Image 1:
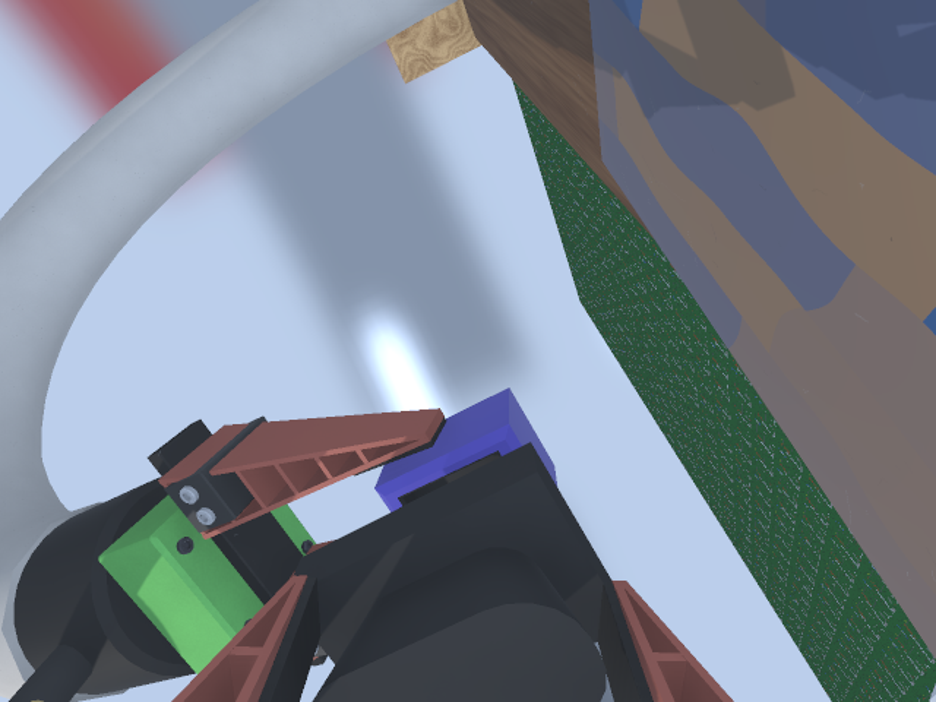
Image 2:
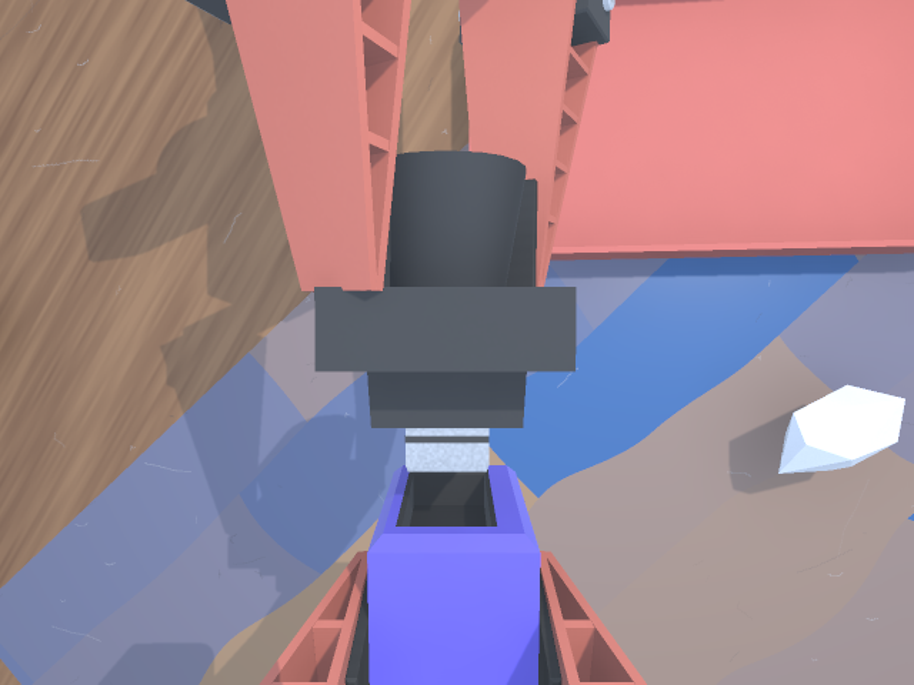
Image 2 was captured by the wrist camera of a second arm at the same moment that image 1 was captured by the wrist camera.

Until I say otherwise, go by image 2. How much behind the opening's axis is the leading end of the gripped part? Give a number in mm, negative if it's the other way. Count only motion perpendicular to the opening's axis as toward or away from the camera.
0
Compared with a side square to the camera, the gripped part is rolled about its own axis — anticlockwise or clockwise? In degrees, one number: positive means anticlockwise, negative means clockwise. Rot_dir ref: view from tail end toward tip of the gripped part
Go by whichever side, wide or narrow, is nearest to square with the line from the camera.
-1
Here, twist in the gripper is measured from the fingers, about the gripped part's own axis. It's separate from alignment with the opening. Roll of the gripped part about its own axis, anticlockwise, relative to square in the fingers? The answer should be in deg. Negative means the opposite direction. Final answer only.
+30
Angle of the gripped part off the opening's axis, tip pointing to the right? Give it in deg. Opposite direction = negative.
0
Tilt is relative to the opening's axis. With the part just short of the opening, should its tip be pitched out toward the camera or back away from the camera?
Back away from the camera
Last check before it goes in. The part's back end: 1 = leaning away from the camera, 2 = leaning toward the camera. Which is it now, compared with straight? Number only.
1
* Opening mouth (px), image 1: (463, 501)
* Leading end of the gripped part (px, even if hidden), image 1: (460, 521)
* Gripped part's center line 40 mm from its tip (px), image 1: (455, 656)
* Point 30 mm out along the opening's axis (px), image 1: (452, 586)
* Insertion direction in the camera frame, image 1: [0.07, -0.32, 0.95]
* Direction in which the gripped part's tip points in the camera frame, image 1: [0.01, -0.29, 0.96]
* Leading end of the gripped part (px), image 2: (448, 454)
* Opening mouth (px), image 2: (447, 494)
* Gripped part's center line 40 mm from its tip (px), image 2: (448, 241)
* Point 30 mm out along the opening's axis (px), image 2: (447, 337)
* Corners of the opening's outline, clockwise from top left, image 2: (413, 470), (484, 470), (492, 524), (401, 524)
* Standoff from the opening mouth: 8 mm
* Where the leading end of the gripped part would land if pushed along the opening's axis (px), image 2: (448, 494)
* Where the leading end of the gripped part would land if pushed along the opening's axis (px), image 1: (463, 502)
